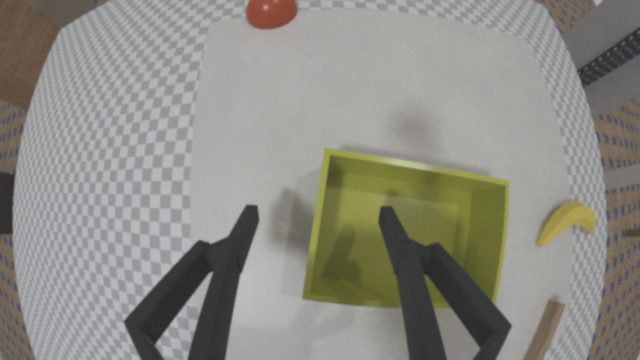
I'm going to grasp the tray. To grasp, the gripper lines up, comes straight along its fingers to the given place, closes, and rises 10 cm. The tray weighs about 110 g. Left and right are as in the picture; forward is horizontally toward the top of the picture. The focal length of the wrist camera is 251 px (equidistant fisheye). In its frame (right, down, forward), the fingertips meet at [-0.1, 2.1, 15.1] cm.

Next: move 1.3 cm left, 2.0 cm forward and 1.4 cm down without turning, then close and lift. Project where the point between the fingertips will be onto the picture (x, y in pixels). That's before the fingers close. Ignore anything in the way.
[299, 185]

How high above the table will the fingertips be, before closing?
3.3 cm

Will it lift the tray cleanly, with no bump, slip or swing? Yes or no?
Yes

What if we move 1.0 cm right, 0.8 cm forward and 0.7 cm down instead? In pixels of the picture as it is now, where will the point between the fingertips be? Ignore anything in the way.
[334, 201]

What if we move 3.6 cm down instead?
[318, 215]

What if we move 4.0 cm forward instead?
[318, 150]

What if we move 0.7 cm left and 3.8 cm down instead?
[309, 215]

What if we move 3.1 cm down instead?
[318, 215]

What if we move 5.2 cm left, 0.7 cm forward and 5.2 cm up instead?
[198, 195]
